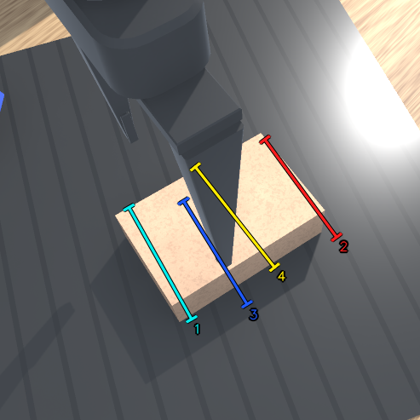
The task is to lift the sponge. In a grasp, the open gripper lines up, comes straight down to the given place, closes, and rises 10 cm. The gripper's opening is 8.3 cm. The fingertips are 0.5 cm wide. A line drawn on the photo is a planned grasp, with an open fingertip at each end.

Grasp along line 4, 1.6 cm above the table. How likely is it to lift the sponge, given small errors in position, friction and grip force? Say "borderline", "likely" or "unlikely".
likely
